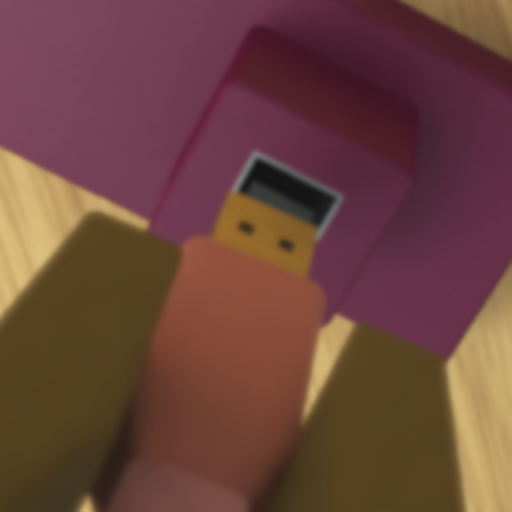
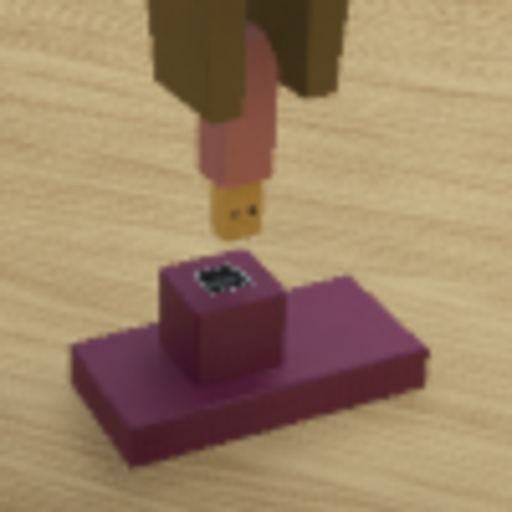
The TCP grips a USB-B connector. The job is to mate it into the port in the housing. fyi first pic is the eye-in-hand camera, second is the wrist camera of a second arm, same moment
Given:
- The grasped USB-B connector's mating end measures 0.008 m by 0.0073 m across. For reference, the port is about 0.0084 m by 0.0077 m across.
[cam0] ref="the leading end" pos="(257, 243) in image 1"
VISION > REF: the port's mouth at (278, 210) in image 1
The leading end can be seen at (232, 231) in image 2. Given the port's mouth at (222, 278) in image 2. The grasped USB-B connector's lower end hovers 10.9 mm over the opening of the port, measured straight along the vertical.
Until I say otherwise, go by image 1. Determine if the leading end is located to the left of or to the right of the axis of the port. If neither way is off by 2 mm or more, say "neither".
neither
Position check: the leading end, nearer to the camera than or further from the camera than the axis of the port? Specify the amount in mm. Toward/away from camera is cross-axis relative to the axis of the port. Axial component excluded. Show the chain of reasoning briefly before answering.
Image 1: leading end at (257, 243), port at (278, 210)
Image 2: leading end at (232, 231), port at (222, 278)
Let g be the gap along the axis, d the offset away from image 1's camera, and s the offset to the right in image 1
s ≈ -1.0 mm
In image 1 it looks 3.1 mm out along the axis: 0.43 g + 0.9 d + 0.01 s = 3.1
In image 2 it looks 8.9 mm out along the axis: 0.85 g + 0.4 d - 0.34 s = 8.9
Solving: g = 10.9 mm, d = -1.7 mm
=> 1.7 mm nearer
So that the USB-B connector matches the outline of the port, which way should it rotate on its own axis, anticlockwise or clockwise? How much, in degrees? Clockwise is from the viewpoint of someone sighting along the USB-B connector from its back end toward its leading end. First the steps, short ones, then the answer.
Across its leading end, its midline runs from (214, 224) to (301, 261)
Matched to the port, that would run from (215, 221) to (299, 264)
So it's rolled about 4° anticlockwise
=> 4° clockwise
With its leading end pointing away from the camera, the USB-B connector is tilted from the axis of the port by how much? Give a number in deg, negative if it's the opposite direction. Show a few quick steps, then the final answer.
Leading end at (257, 243)
30 mm back along its center line: (198, 437)
If it were straight, that would be at (202, 439)
The difference has a component of 1.2 px nearer to the camera
At about 12.92 px/mm, that's 1.2 / 12.92 = 0.1 mm
Its back end leans asin(0.1 / 30) = 0° that way
=> 0
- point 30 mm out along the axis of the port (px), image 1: (233, 380)
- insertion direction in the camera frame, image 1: [-0.02, -0.34, 0.94]
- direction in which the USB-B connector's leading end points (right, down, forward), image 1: [-0.01, -0.33, 0.94]
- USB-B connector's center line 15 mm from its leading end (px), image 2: (235, 158)
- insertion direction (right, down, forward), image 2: [0.02, 0.82, 0.57]
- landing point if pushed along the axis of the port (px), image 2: (231, 280)
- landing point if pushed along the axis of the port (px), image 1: (272, 191)
